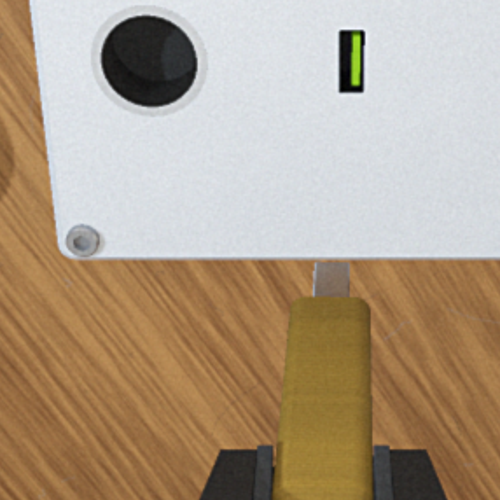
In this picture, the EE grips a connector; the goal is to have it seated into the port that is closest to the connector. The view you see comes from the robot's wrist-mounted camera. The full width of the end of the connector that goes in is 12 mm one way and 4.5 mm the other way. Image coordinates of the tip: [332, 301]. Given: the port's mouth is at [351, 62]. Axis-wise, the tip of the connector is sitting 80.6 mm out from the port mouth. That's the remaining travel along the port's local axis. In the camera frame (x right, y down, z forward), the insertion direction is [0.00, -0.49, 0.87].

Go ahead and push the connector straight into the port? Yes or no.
No. Shift the connector 4.1 mm right and 3.5 mm to the near side. Then slide it straight in.
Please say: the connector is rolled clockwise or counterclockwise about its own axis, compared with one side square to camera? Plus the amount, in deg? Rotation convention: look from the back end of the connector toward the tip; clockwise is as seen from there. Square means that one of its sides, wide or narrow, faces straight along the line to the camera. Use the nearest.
Counterclockwise, 2°
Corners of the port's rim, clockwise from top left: [338, 29], [365, 29], [364, 93], [338, 93]
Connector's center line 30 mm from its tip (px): [326, 439]
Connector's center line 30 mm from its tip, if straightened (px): [333, 442]
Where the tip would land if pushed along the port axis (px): [329, 80]
